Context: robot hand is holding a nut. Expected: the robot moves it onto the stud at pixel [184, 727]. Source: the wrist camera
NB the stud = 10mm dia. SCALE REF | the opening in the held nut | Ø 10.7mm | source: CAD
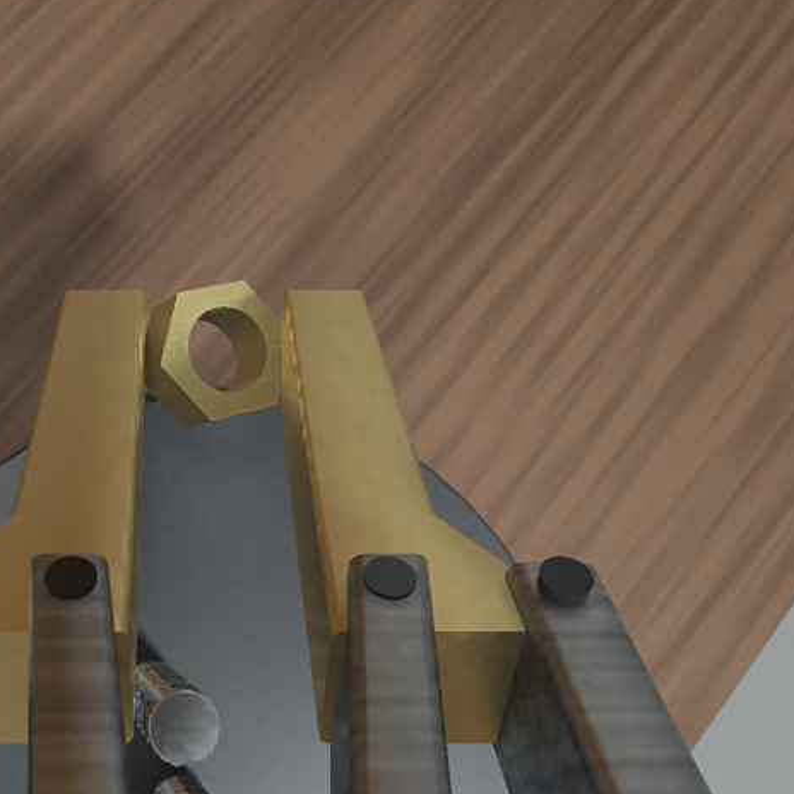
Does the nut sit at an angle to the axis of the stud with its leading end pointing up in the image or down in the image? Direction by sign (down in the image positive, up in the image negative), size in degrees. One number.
2
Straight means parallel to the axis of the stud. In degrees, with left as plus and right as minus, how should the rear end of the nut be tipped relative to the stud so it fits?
+15°
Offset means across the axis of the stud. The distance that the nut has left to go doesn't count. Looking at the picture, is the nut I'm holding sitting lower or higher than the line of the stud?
higher
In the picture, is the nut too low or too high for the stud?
It's too high in the picture.
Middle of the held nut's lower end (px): (199, 360)
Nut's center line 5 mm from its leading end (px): (215, 354)
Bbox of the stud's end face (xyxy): [149, 690, 219, 765]
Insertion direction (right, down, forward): [-0.14, 0.18, 0.97]
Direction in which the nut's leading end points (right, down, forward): [-0.39, 0.19, 0.90]
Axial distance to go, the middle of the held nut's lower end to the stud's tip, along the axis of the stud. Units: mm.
Unclear when looking along the axis: roughly 7 to 24 mm. A side view would settle it.
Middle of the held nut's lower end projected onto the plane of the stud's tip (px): (183, 375)
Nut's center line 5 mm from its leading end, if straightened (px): (205, 354)
